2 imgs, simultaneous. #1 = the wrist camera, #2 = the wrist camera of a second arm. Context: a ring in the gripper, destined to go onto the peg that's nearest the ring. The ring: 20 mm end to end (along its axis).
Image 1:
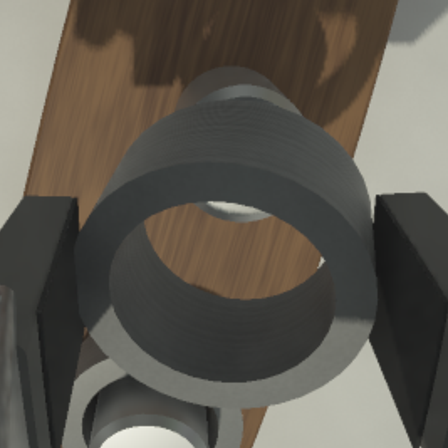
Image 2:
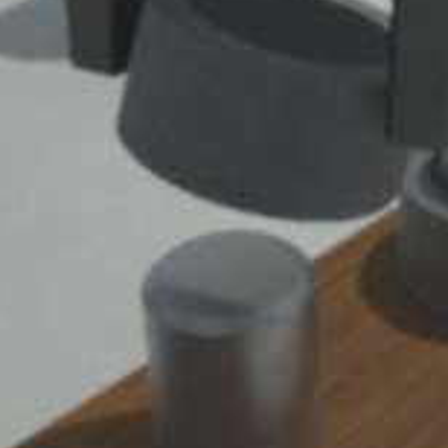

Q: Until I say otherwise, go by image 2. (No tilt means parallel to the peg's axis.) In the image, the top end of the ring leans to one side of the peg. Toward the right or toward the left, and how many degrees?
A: Toward the right, 17°
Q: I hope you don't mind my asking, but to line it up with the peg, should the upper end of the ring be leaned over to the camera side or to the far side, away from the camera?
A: Camera side
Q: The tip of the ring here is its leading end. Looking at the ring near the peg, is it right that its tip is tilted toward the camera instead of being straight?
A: Yes
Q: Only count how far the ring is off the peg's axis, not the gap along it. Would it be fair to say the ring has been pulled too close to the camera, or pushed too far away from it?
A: pushed
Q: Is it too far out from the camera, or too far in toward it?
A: Too far out from the camera, 4.0 mm.
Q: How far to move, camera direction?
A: 4.0 mm toward the camera.
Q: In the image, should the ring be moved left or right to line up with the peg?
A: Left
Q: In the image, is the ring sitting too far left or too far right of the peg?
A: Right
